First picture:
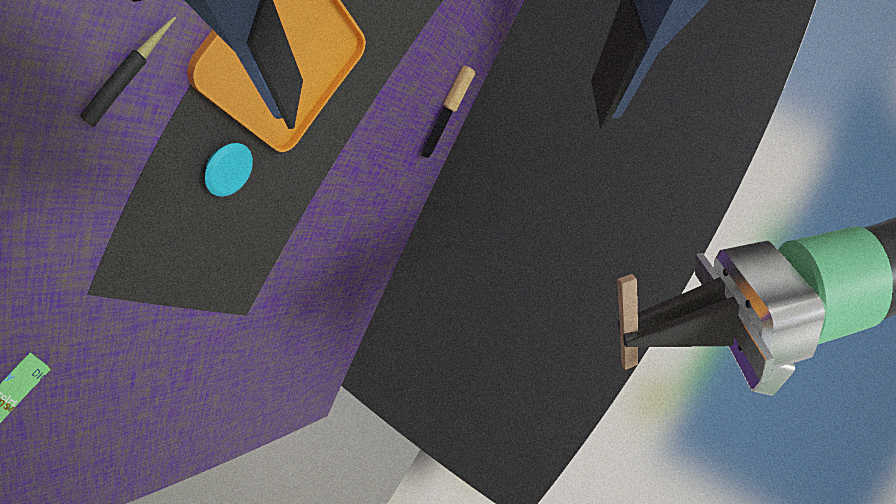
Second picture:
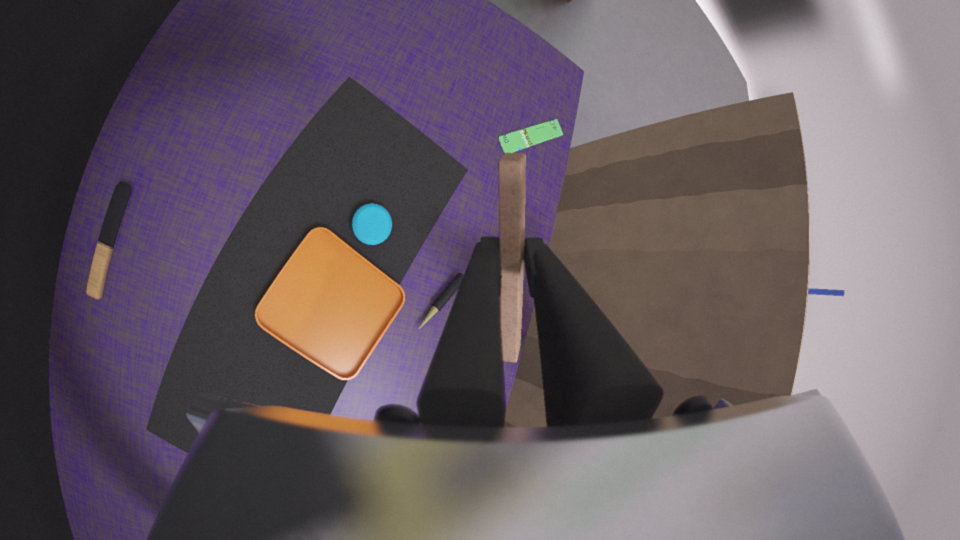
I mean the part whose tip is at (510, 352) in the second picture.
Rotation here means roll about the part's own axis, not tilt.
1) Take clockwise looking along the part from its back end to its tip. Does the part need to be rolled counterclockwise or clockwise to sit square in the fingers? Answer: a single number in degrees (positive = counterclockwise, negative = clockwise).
12

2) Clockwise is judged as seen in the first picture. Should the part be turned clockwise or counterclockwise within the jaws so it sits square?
clockwise

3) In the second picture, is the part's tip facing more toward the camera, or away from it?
away
